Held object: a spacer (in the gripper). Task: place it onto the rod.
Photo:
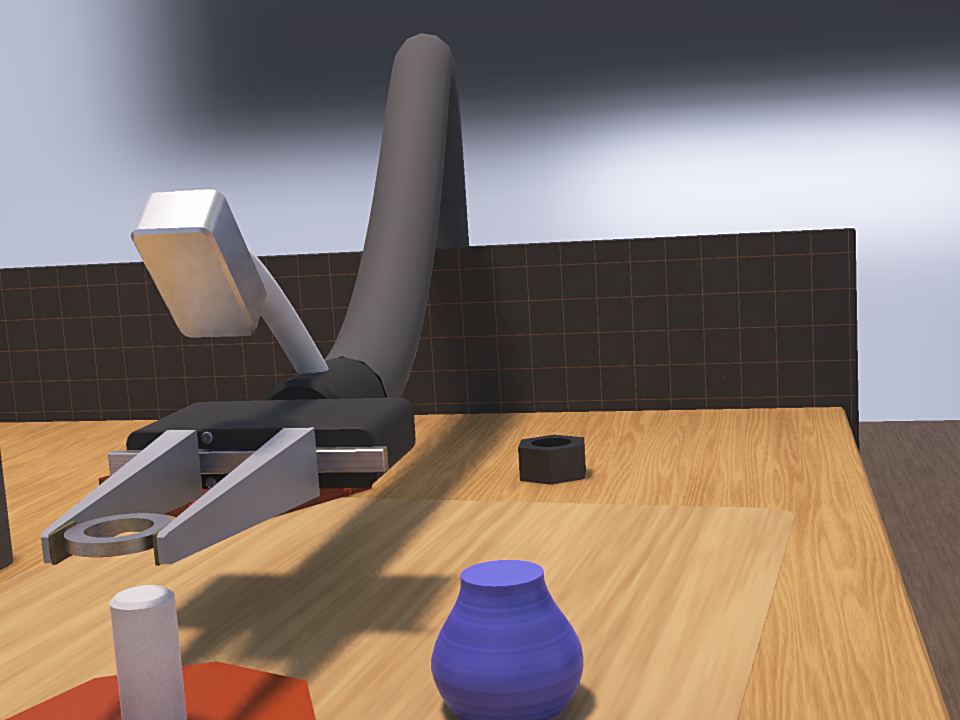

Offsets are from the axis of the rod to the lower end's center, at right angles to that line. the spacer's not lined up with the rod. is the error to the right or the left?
to the left
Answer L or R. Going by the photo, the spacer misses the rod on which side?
L
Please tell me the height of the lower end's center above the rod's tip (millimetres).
18 mm
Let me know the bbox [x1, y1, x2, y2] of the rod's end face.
[114, 585, 168, 602]
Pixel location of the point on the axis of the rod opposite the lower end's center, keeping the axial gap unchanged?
[136, 541]
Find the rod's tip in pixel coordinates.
[141, 593]
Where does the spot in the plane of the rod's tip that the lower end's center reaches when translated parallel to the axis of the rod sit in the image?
[126, 593]
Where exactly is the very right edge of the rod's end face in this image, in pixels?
[168, 589]
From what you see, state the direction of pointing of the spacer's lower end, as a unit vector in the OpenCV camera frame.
[0.06, 0.99, 0.15]
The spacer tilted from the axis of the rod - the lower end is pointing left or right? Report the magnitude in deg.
0 degrees
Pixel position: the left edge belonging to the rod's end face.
[114, 597]
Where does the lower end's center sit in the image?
[120, 541]
